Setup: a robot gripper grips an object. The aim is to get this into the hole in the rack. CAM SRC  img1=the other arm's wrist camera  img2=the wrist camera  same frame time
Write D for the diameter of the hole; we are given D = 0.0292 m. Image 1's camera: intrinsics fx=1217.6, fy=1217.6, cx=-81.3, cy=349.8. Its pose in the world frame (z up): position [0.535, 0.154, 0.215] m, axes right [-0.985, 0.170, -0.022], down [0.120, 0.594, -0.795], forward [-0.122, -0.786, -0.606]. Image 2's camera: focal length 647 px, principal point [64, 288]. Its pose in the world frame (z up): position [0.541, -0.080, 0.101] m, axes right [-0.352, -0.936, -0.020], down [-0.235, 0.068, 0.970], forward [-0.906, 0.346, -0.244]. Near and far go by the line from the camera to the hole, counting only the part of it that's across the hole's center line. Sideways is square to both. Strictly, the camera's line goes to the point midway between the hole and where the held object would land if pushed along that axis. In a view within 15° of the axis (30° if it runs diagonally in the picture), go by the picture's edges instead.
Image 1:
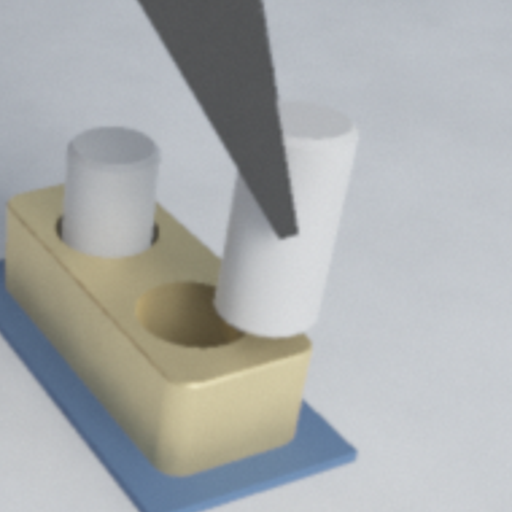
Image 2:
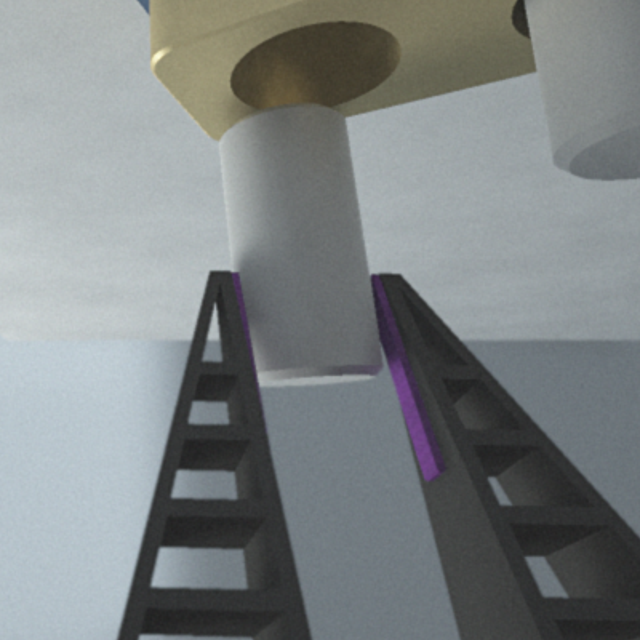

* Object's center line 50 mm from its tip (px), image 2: [310, 369]
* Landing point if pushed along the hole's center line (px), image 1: [263, 320]
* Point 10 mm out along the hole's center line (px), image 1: [197, 281]
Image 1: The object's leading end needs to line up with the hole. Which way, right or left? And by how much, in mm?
Left, 17.2 mm
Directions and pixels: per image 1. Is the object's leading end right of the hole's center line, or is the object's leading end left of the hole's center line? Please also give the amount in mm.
Right, 17.2 mm
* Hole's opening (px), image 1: [193, 313]
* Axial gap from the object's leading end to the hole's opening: 2.3 mm
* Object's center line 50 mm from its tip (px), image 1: [301, 128]
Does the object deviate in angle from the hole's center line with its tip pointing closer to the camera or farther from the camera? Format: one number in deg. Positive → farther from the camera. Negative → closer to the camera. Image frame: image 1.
-3.6
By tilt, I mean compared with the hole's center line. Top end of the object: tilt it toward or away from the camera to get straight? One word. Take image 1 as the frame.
toward
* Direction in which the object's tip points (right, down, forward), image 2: [-0.04, -0.97, 0.23]
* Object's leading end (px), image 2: [280, 129]
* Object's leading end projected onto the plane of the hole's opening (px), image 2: [279, 119]
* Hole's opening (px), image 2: [312, 72]
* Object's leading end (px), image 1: [264, 313]
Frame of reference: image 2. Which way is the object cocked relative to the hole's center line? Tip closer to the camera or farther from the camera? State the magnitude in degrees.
Closer, 2.3°
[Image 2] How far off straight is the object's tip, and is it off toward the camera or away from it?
2.3°, toward the camera
